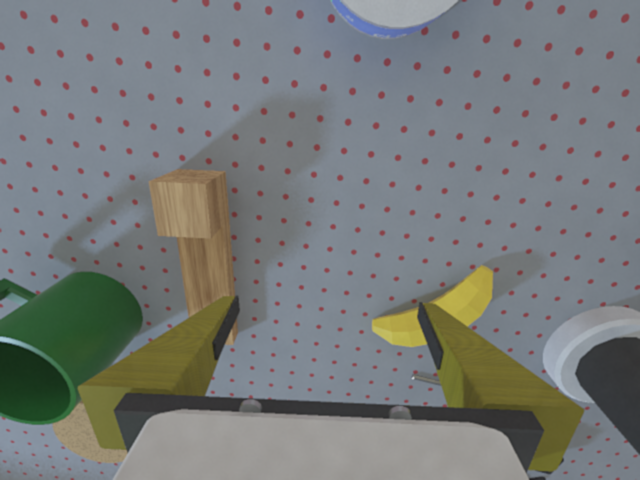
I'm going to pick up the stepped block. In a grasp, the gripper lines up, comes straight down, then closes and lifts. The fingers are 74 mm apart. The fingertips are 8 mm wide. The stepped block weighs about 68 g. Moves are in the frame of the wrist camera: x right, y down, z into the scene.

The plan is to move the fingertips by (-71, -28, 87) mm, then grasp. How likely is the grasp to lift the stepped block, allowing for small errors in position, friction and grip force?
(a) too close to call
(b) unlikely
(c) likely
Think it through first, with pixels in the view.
Open fingertips: (168, 237) and (275, 240)
Their height above the table: 32 mm
Way in: a finger hits the stepped block at (161, 235).
Answer: b
